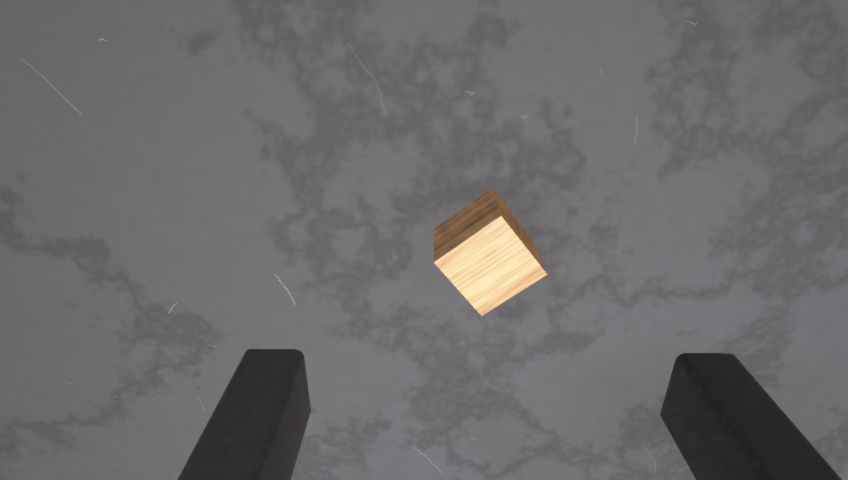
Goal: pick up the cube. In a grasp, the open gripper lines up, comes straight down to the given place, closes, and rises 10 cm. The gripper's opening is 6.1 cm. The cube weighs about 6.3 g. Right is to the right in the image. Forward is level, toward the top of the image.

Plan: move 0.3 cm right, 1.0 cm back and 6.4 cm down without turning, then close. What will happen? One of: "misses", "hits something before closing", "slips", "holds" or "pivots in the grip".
holds

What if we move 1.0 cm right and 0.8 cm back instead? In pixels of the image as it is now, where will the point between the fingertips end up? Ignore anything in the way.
(540, 419)

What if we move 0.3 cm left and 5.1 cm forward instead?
(482, 68)

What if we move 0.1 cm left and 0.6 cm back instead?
(480, 409)
